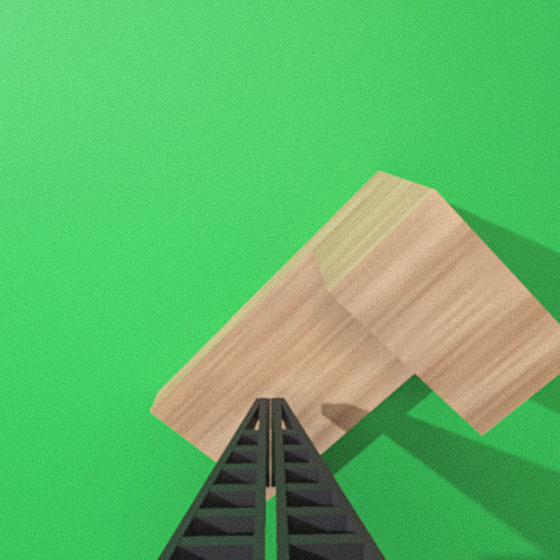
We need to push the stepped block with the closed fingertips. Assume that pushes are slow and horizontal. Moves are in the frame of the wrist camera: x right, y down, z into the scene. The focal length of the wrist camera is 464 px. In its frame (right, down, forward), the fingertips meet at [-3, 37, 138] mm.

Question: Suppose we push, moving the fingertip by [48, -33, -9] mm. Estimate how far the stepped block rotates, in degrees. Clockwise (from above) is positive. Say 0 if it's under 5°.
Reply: 0
